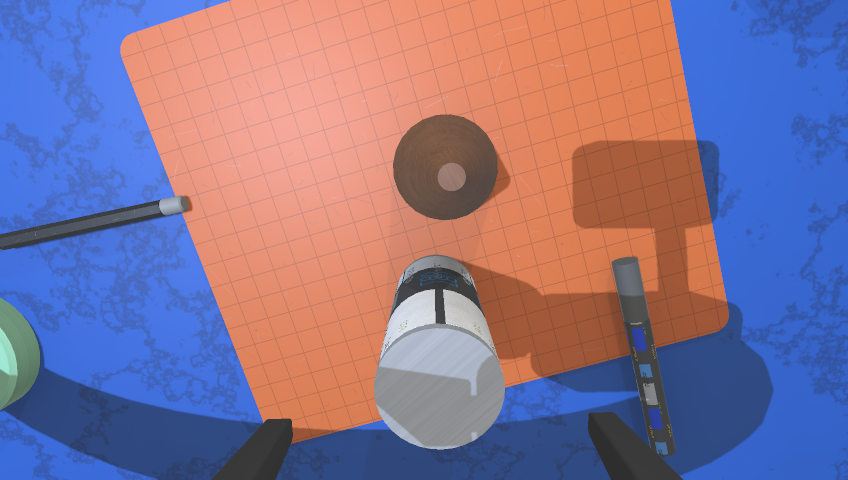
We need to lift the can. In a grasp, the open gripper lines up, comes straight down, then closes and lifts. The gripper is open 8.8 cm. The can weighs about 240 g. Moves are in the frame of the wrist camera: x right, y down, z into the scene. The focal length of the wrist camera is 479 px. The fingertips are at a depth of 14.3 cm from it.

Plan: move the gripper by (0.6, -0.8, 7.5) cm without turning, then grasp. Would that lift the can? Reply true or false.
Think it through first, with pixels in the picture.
Open fingertips: (350, 346) and (544, 342)
Their height above the table: 10.8 cm
Way in: clear.
The fingers overlap it by 2.6 cm from their tips.
Width at the pads: 5.2 cm
Once gripped, the pads press on it about 10° from head-on.
Weight: about 240 g
Center of mass: (437, 329), 0.9 cm horizontally from the middle of where it's gripped
The pads can hold that.
Answer: true

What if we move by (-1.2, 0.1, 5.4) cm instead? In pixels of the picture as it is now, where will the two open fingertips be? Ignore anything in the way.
(298, 378) and (512, 374)
